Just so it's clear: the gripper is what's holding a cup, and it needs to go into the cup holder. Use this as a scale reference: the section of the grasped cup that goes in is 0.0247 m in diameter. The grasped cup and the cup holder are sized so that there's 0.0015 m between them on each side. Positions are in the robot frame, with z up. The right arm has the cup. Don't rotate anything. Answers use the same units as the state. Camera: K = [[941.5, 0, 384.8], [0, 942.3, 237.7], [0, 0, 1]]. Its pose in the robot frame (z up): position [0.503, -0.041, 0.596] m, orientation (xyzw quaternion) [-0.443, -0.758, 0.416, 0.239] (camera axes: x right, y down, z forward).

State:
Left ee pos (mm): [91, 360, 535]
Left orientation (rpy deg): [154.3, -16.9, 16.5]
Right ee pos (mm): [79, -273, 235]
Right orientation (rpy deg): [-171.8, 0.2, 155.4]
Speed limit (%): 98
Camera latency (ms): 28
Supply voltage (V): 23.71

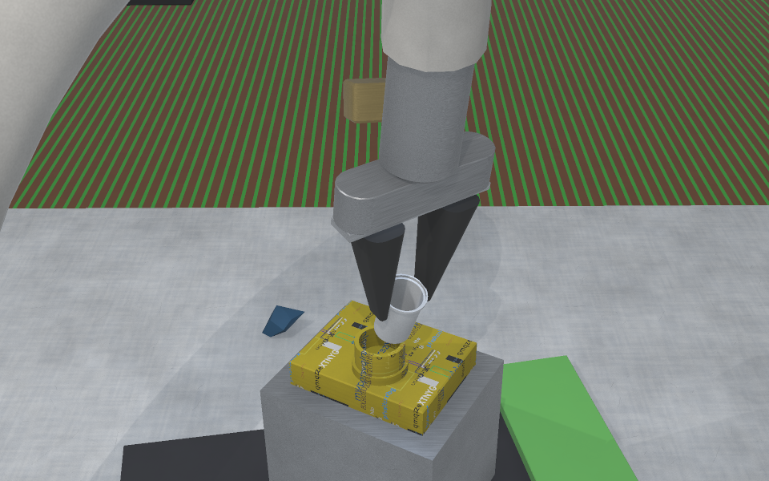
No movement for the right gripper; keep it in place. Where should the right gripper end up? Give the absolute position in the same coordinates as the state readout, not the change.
[79, -273, 235]
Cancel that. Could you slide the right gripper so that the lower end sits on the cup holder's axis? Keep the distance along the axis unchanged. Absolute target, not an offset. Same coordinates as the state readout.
[88, -277, 235]
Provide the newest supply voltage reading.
23.71 V
